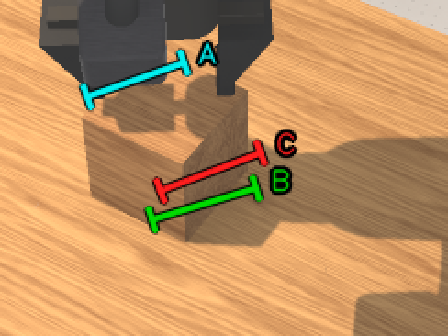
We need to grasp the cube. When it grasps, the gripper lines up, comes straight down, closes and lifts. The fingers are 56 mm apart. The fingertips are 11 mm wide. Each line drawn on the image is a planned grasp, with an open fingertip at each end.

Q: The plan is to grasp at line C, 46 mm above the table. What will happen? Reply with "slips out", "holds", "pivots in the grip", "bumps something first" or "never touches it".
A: slips out
